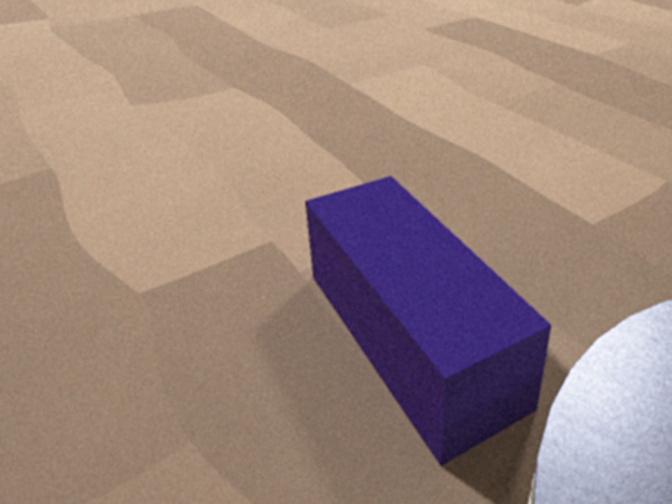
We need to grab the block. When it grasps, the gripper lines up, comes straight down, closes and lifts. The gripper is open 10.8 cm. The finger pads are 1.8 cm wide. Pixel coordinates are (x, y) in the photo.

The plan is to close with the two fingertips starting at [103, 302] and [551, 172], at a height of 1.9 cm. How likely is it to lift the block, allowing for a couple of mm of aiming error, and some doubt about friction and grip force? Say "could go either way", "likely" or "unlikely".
likely
